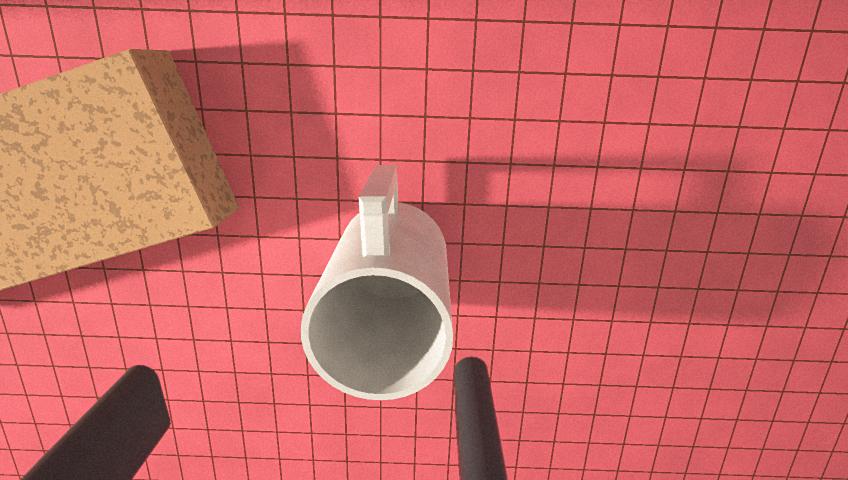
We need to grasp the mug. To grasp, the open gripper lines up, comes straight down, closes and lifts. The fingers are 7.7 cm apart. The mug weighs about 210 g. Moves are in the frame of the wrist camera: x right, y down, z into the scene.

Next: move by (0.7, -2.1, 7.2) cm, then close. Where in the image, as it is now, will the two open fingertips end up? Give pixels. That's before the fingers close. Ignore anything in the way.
(275, 290) and (460, 284)

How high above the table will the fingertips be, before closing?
11.0 cm

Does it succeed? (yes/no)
no
